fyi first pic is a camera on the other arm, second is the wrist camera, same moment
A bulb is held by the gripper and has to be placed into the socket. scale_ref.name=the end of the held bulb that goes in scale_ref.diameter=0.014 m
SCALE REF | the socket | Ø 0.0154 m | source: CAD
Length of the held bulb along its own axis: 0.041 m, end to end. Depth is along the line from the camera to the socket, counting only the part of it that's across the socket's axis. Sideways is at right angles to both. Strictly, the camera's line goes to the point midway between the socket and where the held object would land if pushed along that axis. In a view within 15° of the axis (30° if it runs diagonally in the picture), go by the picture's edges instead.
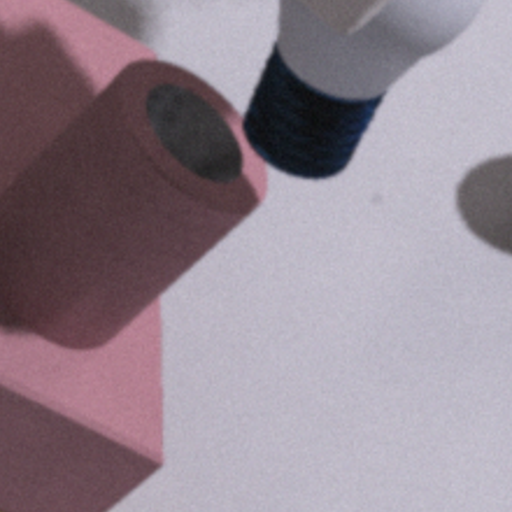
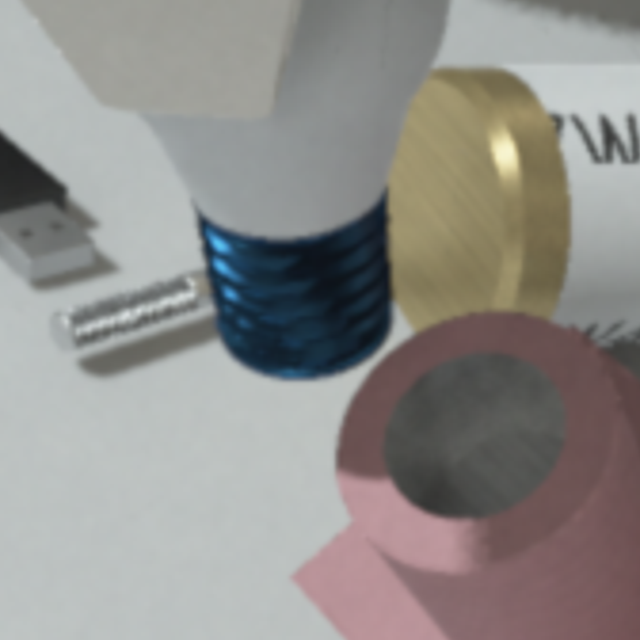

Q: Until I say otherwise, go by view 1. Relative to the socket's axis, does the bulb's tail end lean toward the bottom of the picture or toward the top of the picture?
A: up
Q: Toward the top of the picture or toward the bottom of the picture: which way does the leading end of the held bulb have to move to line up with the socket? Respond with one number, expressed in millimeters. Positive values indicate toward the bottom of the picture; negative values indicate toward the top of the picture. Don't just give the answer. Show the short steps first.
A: Leading end at x=295, y=139, socket at x=195, y=132
Gap along the axis ≈ 12.9 mm
Pushed straight in, it lands at x=227, y=202
Its miss has a component of 72.9 px toward the bottom of the picture
Scale that way ≈ 8.19 px/mm
Offset = 72.9 / 8.19 = 8.9 mm
Answer: -8.9
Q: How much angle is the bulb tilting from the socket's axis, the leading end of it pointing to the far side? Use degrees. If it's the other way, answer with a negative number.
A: 13
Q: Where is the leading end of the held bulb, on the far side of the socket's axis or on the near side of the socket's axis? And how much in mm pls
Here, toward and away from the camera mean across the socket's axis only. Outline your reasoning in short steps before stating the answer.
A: View 1: leading end at x=295, y=139, socket at x=195, y=132
View 2: leading end at x=306, y=323, socket at x=473, y=434
Let g be the gap along the axis, d the offset away from view 1's camera, and s the offset downward in view 1
s ≈ 8.9 mm
In view 1 it looks 8.0 mm out along the axis: 0.86 g + 0.51 d - 0.01 s = 8.0
In view 2 it looks 13.7 mm out along the axis: 0.54 g - 0.81 d + 0.25 s = 13.7
Solving: g = 12.8 mm, d = -5.7 mm
Answer: near side, 5.7 mm
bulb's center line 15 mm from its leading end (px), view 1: x=339, y=48
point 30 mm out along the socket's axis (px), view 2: x=348, y=217
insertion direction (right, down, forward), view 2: [0.25, 0.44, 0.86]
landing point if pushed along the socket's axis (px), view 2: x=362, y=404
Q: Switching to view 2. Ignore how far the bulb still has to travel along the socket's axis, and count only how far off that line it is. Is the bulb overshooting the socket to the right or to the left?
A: left
